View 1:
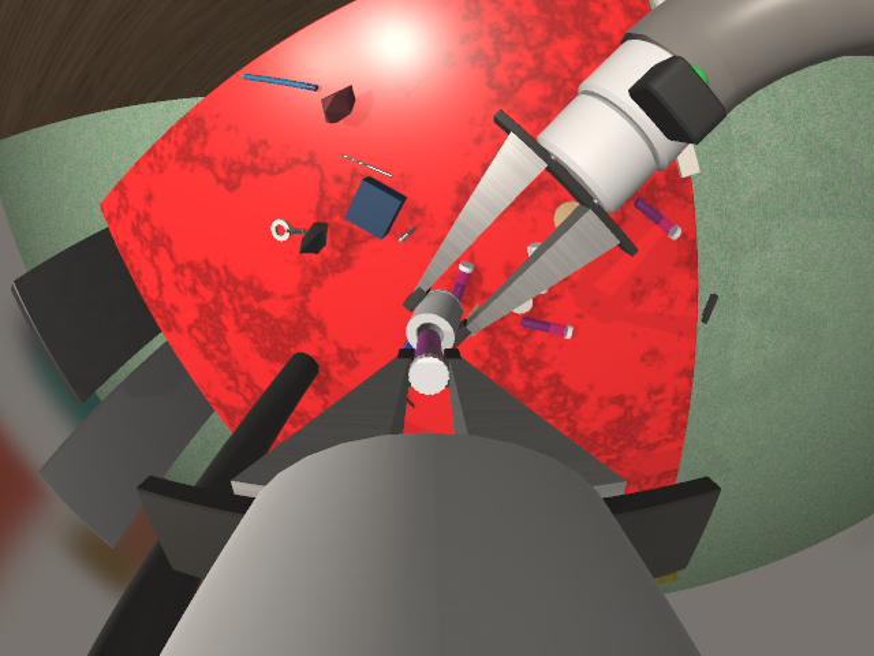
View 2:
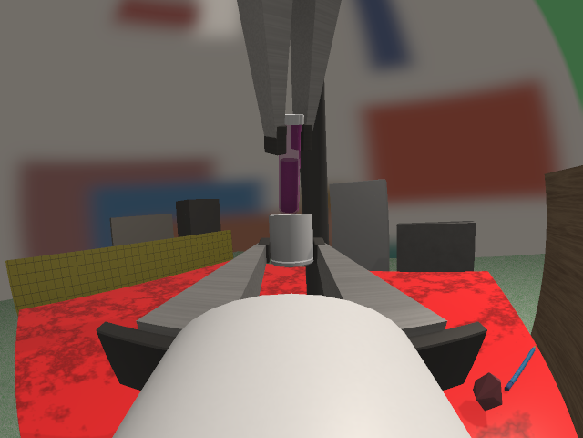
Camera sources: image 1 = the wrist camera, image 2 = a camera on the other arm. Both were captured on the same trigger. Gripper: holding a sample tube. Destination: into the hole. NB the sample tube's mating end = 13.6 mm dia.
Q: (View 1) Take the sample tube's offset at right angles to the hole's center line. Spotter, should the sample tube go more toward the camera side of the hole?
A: Yes
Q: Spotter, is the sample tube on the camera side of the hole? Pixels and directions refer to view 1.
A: No
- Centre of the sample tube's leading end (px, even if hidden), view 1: (429, 340)
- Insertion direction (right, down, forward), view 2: [0.04, 1.00, 0.02]
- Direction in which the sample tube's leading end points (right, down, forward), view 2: [-0.02, 0.91, 0.42]
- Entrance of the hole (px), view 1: (430, 335)
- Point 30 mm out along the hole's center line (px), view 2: (288, 170)
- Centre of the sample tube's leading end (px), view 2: (288, 210)
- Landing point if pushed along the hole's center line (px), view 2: (288, 214)
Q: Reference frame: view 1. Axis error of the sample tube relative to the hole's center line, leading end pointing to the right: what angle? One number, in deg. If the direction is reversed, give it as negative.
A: -5
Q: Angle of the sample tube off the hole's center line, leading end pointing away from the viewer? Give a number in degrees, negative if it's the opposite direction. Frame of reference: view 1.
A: 23
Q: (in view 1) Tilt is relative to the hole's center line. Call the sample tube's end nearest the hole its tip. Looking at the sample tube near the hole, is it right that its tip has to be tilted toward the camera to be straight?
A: Yes
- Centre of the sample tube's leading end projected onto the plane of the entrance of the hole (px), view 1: (430, 337)
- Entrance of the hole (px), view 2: (290, 214)
